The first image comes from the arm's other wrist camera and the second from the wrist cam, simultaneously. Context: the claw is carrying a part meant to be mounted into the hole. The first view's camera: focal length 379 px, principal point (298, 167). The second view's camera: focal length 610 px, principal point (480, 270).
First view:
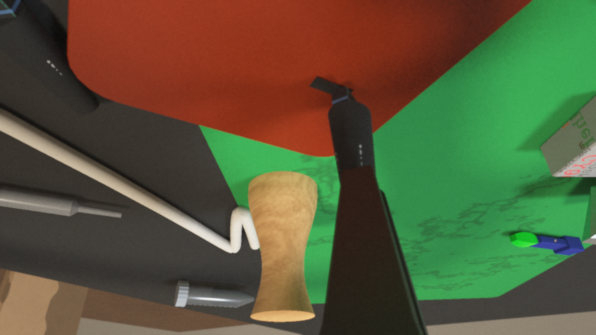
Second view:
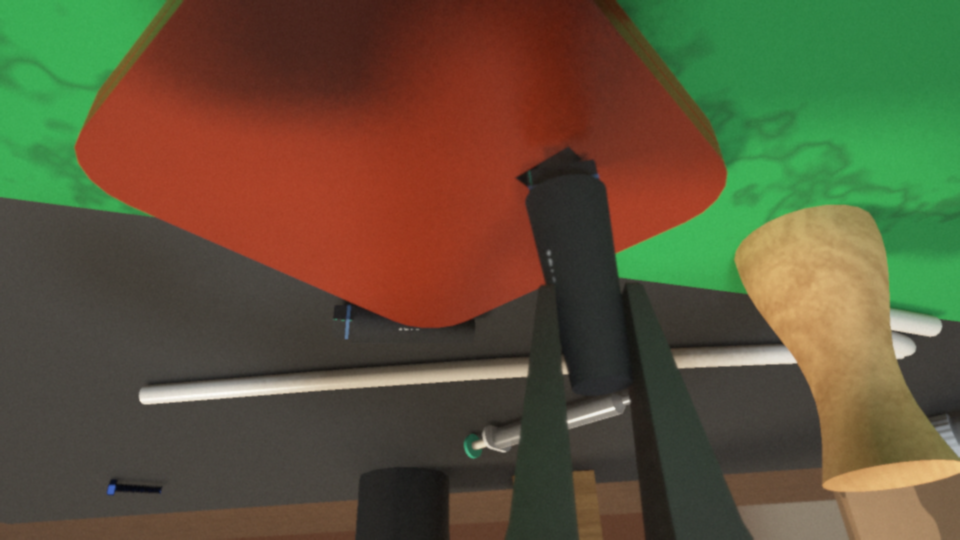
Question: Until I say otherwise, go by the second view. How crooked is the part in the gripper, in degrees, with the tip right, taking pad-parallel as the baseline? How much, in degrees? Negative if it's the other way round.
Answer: -4
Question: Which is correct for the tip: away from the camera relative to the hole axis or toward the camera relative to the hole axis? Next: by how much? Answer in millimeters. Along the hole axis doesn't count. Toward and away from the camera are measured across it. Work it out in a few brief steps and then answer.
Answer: The second view: tip at (560, 172), hole at (548, 168)
The first view: tip at (347, 100), hole at (331, 88)
Let g be the gap along the axis, d the offset away from the second view's camera, and s the offset to the right in the second view
s ≈ 2.2 mm
In the second view it looks 1.0 mm out along the axis: 0.75 g + 0.66 d - 0.01 s = 1.0
In the first view it looks 4.2 mm across the axis (right is positive): -0.92 d + 0.39 s = 4.2
Solving: g = 4.6 mm, d = -3.6 mm
So: toward, 3.6 mm
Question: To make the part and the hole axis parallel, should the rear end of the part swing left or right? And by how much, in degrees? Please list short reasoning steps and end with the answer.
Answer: Tip at (560, 172)
30 mm back along its center line: (589, 318)
If it were straight, that would be at (581, 319)
The difference has a component of 8.4 px right
At about 6.53 px/mm, that's 8.4 / 6.53 = 1.3 mm
Its rear end leans asin(1.3 / 30) = 2° that way, so its tip points left
So: left, 2 degrees
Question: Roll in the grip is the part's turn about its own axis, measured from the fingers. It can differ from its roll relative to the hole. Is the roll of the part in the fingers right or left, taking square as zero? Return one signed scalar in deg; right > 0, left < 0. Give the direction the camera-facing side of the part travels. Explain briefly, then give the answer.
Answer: Across its tip, its midline runs from (529, 178) to (593, 167)
Square in the fingers, that would run from (528, 175) to (592, 170)
So it's rolled about 8° left
So: -8
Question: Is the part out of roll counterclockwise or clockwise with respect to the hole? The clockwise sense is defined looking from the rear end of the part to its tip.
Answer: clockwise
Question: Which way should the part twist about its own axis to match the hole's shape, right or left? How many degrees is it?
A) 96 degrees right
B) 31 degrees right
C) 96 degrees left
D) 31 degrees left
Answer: D
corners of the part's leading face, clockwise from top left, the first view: (331, 91), (346, 85), (362, 108), (348, 112)
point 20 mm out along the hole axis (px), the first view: (336, 144)
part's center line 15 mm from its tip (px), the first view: (353, 144)
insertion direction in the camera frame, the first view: [-0.02, -0.86, 0.51]
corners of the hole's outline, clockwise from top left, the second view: (514, 177), (568, 146), (582, 159), (529, 189)
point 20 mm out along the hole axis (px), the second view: (558, 255)
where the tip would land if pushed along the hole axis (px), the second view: (558, 154)
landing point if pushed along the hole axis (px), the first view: (346, 87)
